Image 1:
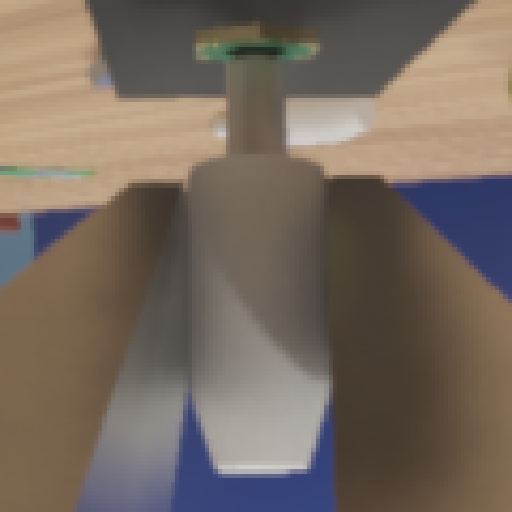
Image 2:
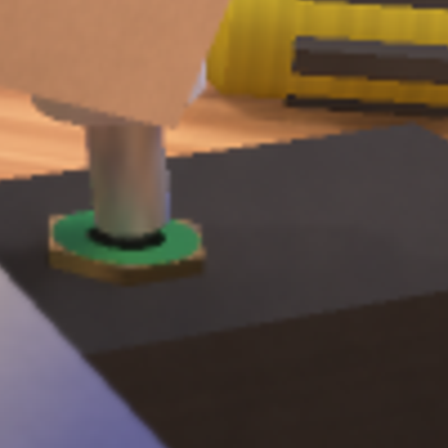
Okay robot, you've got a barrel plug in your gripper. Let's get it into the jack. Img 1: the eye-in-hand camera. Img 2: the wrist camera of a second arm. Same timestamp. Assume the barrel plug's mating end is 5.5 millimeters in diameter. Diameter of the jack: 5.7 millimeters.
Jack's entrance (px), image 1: (255, 51)
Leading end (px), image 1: (256, 58)
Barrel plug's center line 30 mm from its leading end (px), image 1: (260, 385)
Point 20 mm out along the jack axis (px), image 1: (259, 271)
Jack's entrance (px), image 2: (125, 236)
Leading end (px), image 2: (134, 228)
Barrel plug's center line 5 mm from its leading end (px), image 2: (127, 165)
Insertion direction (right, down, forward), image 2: [-0.06, 0.91, 0.41]
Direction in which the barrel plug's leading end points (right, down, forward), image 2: [0.11, 0.85, 0.51]
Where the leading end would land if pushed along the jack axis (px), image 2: (133, 235)
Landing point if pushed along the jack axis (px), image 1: (256, 52)
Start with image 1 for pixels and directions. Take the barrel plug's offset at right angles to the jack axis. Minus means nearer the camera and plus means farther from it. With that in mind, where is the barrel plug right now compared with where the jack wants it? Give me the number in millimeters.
+0.7 mm
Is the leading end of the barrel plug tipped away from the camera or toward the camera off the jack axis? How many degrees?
Away, 12°
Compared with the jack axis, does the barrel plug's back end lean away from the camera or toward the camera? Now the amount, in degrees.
Toward, 12°
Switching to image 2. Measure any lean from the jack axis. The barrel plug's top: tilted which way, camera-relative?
Toward the camera.
